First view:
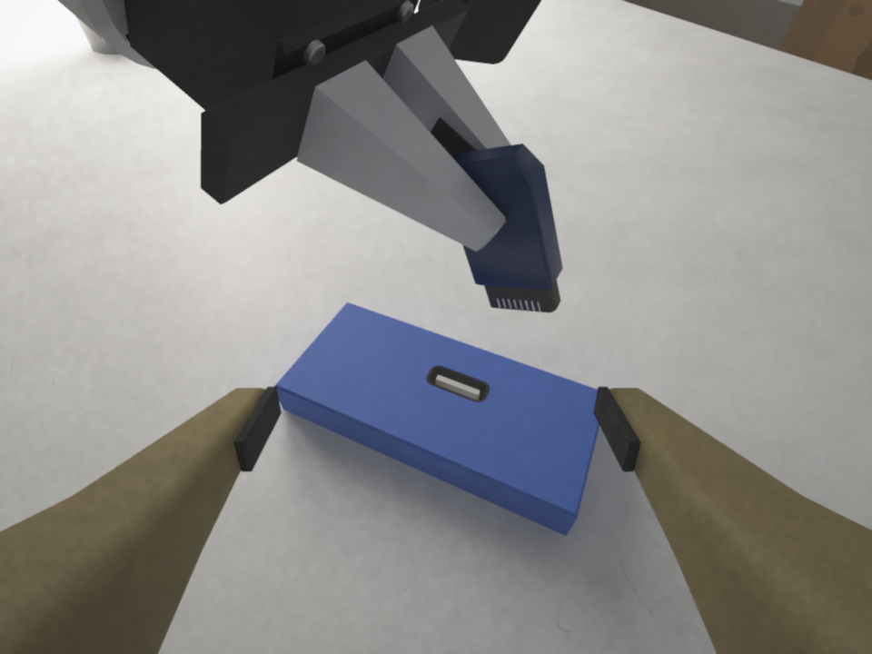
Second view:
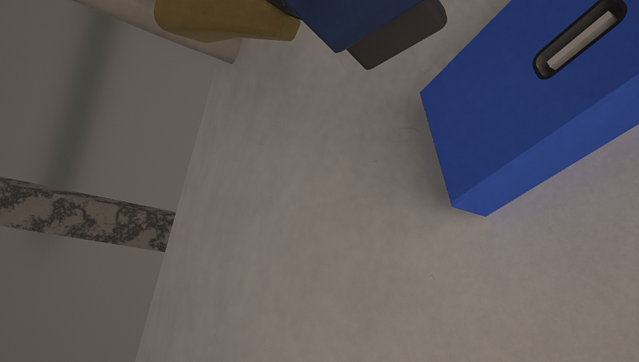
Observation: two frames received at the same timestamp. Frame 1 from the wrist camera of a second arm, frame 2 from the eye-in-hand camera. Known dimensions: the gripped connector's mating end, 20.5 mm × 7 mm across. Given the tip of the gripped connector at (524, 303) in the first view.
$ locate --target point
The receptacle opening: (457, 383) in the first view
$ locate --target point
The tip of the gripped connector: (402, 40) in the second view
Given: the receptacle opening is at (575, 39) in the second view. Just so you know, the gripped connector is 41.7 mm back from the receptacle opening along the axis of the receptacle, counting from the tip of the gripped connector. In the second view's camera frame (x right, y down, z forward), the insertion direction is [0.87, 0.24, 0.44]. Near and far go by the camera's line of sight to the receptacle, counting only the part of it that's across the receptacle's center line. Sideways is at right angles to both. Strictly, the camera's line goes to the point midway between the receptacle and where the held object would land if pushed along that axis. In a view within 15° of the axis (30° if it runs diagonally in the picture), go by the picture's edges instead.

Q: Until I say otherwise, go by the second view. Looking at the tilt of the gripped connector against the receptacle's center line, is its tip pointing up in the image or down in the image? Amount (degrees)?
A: Down, 19°
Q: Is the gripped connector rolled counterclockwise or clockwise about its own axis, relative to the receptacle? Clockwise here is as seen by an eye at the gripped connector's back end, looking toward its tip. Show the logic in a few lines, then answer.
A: Across its tip, its midline runs from (364, 62) to (446, 14)
Matched to the receptacle, that would run from (364, 65) to (445, 12)
So it's rolled about 5° clockwise
=> Clockwise
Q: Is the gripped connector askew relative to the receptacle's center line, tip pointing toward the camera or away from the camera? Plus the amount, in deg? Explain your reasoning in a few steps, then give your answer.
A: If it were straight, the gripped connector would be seen about 60° from end-on
It's seen about 52° from end-on
Its back end leans 60 - 52 = 8° toward the camera, so its tip points away from the camera
=> Away, 8°
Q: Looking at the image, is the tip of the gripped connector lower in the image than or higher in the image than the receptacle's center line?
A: Lower
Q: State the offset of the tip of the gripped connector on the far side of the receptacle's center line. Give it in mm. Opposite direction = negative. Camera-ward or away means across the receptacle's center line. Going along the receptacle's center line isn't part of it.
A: 0.5
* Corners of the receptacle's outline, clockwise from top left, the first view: (435, 365), (488, 385), (481, 402), (426, 380)
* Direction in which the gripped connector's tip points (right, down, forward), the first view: [0.31, 0.75, 0.58]
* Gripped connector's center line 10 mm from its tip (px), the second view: (378, 9)
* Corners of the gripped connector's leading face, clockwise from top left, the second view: (363, 52), (443, 3), (449, 25), (365, 73)
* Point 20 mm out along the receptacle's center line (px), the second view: (521, 4)
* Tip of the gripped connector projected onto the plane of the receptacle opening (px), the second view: (526, 100)
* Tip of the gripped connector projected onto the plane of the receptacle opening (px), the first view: (506, 387)
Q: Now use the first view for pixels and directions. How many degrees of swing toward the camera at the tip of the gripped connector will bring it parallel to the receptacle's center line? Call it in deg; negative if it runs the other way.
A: -6
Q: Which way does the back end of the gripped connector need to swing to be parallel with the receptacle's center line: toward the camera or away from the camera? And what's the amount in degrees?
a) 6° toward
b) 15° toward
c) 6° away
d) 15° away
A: a
